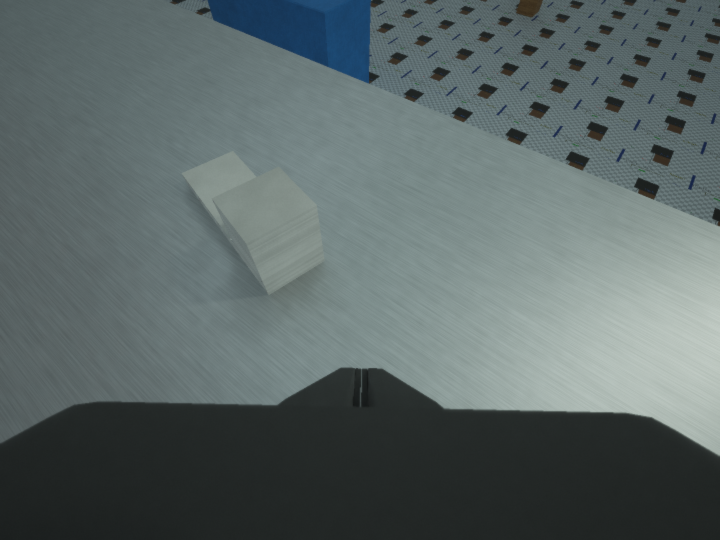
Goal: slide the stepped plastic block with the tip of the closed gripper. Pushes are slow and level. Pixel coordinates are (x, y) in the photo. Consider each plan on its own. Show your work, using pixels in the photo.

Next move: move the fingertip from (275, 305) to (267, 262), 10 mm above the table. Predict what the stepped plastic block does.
Center of mass: (259, 219)
Looking along the push, its line passes 1 mm left of the center of mass.
That leaves almost no lever to turn it.
Answer: It slides along with almost no turn.

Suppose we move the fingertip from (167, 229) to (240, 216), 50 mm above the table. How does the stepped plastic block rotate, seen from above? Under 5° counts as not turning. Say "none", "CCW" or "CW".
Center of mass: (259, 219)
Looking along the push, its line passes 21 mm right of the center of mass.
Pushing on the right turns it counterclockwise.
Answer: CCW

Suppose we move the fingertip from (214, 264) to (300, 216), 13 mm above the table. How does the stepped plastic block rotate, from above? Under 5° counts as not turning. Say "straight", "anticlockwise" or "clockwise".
Center of mass: (259, 219)
Looking along the push, its line passes 9 mm right of the center of mass.
Pushing on the right turns it counterclockwise.
Answer: anticlockwise

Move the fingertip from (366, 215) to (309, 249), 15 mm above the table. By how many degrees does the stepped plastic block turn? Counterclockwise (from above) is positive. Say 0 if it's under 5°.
Center of mass: (259, 219)
Looking along the push, its line passes 40 mm left of the center of mass.
Pushing on the left turns it clockwise.
Answer: -24

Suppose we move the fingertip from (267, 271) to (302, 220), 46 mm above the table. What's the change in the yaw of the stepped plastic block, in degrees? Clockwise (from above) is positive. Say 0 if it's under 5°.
Center of mass: (259, 219)
Looking along the push, its line passes 43 mm right of the center of mass.
Pushing on the right turns it counterclockwise.
Answer: -10
